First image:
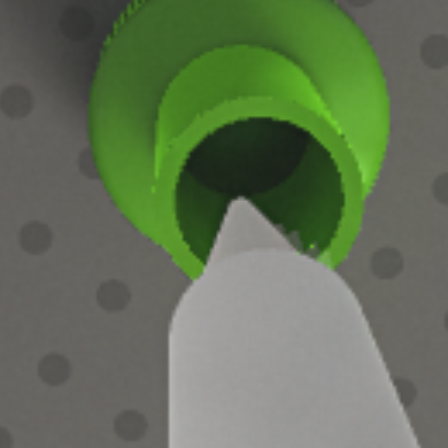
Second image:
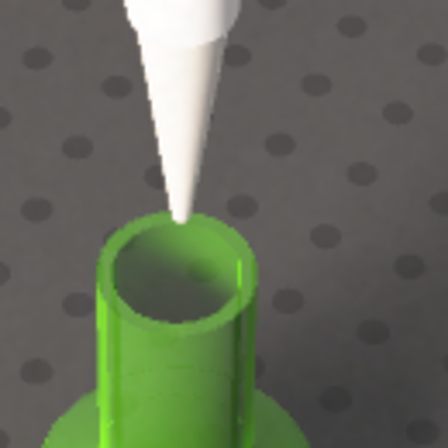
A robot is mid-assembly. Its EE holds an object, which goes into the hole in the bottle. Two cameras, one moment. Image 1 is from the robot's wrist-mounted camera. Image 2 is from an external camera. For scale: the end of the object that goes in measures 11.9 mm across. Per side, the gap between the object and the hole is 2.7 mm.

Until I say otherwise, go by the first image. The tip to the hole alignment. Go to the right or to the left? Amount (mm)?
2 mm right

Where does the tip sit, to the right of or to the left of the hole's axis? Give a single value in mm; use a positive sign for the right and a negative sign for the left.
-2

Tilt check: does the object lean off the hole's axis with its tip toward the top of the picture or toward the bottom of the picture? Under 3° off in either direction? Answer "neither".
neither

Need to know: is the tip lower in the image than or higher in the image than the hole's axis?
higher

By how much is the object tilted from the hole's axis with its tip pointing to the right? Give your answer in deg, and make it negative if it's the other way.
0
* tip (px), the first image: (240, 210)
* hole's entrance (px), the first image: (259, 200)
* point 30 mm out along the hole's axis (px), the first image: (279, 283)
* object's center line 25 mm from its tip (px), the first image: (255, 284)
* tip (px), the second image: (181, 215)
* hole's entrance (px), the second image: (176, 272)
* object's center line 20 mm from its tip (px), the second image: (182, 114)
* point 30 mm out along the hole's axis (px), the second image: (177, 122)
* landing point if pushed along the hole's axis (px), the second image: (181, 258)
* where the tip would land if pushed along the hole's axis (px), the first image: (236, 189)
